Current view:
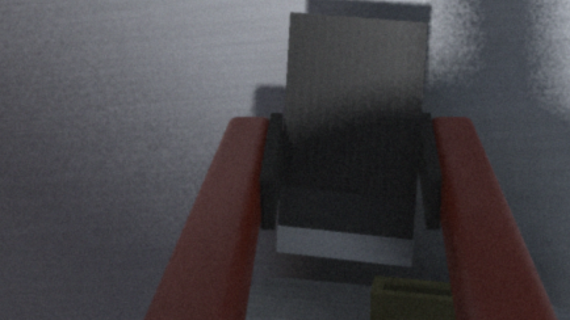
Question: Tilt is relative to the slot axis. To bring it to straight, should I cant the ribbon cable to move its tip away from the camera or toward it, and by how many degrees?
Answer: Tip away from the camera, 8°

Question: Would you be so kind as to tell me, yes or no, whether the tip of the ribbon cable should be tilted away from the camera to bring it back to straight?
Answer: Yes

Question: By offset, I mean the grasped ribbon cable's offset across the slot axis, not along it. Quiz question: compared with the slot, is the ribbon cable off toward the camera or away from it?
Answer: Away from it

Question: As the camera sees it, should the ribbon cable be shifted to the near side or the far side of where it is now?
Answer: the near side

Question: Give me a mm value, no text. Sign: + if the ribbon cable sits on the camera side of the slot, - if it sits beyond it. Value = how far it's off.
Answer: -0.8

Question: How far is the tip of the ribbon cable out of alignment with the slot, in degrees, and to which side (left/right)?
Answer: 2 degrees, left

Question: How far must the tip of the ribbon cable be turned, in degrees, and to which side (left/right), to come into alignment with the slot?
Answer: 2 degrees, right

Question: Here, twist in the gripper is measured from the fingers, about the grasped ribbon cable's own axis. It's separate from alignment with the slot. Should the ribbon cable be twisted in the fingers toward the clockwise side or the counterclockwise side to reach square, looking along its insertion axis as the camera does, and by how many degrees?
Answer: the counterclockwise side, 9 degrees

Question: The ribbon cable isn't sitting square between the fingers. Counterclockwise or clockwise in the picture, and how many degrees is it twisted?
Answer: Clockwise, 9°

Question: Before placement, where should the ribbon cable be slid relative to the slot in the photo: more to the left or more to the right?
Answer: It should be slid more to the right.

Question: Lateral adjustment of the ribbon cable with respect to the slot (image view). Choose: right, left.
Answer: Right

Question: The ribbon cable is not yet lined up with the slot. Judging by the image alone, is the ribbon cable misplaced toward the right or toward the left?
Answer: Toward the left
